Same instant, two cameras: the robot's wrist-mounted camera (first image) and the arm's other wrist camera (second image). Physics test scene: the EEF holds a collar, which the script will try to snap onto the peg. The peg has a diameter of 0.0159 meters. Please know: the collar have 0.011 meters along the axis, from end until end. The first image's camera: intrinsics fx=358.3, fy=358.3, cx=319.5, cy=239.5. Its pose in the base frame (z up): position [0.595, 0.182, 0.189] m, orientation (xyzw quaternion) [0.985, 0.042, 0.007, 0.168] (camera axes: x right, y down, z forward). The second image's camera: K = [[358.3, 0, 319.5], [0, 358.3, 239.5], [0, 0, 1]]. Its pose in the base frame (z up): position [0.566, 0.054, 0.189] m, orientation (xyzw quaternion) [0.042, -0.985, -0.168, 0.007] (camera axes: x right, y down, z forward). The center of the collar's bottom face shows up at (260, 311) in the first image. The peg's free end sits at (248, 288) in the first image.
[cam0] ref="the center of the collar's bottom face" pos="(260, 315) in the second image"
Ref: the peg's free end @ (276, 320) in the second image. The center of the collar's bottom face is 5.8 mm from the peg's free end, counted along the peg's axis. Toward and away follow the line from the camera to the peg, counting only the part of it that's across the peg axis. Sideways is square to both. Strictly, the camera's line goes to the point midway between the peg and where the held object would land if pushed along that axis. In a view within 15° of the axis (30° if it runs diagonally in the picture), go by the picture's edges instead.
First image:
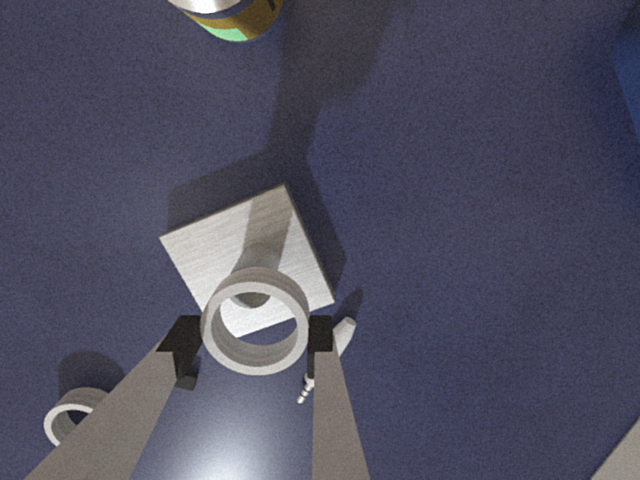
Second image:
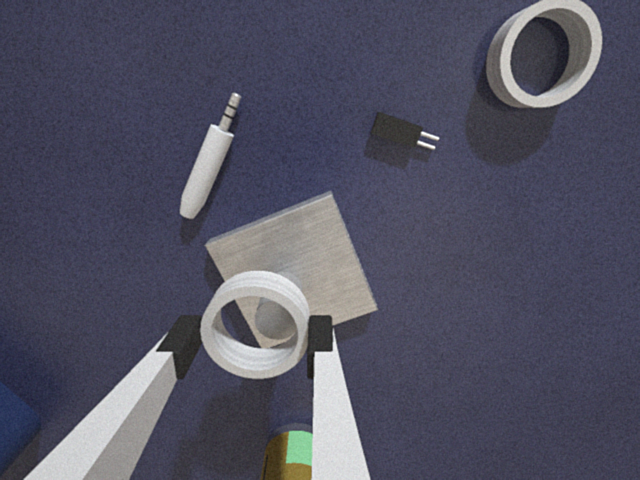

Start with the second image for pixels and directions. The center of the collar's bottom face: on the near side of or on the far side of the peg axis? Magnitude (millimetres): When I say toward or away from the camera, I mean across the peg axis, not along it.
Near side, 4.4 mm
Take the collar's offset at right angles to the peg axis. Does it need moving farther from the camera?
Yes.
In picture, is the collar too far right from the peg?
No
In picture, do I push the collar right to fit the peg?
Yes
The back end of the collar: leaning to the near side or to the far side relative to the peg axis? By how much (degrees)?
0 deg
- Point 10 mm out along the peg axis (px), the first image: (242, 303)
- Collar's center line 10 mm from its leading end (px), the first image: (255, 329)
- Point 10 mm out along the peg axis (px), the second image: (273, 337)
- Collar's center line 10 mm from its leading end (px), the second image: (255, 332)
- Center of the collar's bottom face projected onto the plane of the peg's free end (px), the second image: (263, 306)
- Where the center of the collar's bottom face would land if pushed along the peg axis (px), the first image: (263, 303)
